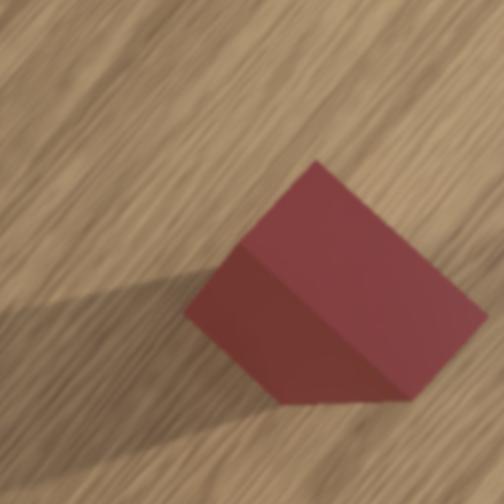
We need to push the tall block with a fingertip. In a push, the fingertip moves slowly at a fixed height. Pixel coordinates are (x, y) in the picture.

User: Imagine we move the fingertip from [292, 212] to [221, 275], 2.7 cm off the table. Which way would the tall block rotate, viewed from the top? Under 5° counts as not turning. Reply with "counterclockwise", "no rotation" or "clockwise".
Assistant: counterclockwise
